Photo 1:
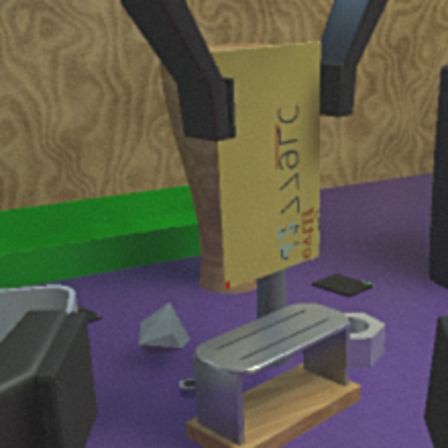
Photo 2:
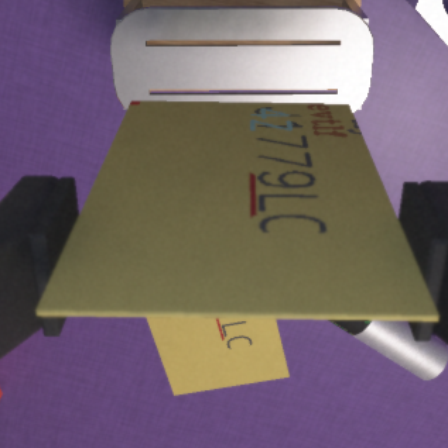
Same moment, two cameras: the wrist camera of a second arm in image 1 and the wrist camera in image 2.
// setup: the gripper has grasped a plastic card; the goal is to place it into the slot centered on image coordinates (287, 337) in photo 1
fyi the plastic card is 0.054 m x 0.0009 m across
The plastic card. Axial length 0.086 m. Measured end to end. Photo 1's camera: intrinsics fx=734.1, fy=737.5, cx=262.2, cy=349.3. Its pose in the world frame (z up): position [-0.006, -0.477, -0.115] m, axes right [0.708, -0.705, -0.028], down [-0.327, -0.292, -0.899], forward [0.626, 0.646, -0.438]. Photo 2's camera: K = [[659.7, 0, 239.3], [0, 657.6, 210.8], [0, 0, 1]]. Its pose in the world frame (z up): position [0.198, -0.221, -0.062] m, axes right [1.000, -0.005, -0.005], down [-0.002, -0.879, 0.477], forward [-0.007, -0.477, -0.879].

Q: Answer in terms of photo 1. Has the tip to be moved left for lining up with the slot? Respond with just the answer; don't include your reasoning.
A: no
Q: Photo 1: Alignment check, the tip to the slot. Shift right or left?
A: right
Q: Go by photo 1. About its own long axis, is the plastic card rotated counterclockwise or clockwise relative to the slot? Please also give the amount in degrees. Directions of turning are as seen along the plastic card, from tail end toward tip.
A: 1 deg clockwise
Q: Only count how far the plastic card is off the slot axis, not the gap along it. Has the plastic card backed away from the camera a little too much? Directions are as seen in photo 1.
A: Yes
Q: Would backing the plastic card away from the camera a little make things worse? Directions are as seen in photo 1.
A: Yes
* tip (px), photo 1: (274, 272)
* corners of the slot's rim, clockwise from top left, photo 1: (240, 358), (327, 318), (330, 319), (243, 359)
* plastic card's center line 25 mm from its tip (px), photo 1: (272, 212)
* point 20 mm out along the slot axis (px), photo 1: (286, 293)
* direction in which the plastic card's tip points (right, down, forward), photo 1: [0.03, 0.90, 0.44]
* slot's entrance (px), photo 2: (243, 92)
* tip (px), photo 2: (240, 103)
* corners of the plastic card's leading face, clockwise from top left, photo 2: (137, 100), (343, 103), (343, 106), (137, 103)
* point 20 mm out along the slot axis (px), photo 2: (243, 116)
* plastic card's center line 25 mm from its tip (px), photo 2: (239, 142)
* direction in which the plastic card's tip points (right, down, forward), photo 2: [0.00, -0.48, 0.88]
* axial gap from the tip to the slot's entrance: 28.1 mm
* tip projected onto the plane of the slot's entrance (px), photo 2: (240, 70)
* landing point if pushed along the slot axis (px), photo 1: (275, 334)
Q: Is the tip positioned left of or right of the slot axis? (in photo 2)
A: left
